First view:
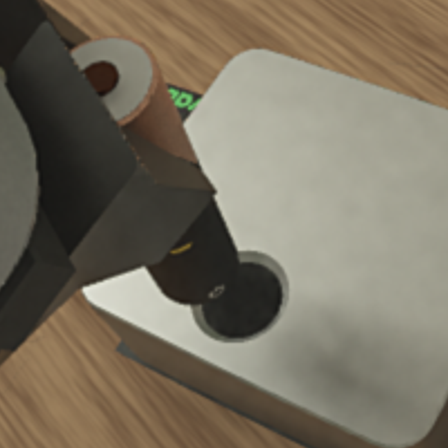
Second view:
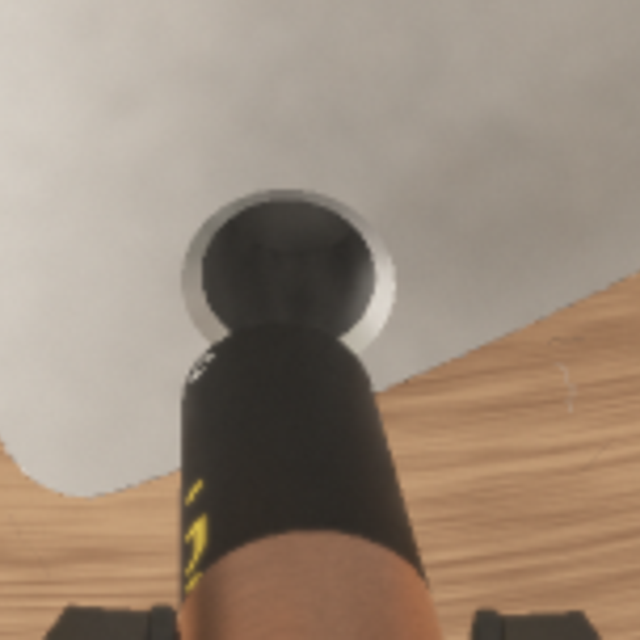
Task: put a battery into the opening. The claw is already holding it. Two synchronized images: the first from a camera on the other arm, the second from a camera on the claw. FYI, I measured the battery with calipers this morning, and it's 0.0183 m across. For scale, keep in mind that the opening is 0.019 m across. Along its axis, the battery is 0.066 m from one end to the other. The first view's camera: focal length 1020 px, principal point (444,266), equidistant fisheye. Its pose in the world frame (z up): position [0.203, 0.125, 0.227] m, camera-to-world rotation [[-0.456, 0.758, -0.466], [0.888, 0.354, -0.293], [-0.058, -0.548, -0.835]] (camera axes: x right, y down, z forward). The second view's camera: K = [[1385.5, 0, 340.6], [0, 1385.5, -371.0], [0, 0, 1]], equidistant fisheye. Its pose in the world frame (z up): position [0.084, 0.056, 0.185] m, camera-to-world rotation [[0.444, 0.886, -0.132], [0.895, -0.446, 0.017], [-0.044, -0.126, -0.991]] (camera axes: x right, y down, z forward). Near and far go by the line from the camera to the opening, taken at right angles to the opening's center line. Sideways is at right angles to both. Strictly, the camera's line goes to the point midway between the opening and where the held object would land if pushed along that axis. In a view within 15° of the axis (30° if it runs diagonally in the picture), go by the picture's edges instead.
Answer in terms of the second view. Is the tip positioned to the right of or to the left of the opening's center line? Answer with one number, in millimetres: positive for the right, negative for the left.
0.0
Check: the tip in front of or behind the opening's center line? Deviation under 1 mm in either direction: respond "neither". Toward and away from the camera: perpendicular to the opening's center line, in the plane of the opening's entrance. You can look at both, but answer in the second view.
Behind
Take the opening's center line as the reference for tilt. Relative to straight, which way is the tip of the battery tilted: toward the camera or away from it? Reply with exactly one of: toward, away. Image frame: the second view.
away
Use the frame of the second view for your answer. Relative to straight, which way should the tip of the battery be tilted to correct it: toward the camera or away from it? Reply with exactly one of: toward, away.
toward
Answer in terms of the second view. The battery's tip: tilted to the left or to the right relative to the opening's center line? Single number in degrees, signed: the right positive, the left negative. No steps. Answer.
-5
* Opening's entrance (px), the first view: (239,295)
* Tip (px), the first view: (196,265)
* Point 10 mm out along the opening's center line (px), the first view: (226,275)
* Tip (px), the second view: (277,403)
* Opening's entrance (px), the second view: (287,285)
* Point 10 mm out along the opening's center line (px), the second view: (284,326)
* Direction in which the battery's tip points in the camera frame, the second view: [-0.10, 0.08, 0.99]
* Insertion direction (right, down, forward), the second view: [0.00, 0.03, 1.00]
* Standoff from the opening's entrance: 18.9 mm
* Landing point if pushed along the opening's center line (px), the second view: (284,318)
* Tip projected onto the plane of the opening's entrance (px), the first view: (223,305)
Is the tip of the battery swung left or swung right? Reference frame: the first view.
It's swung left.
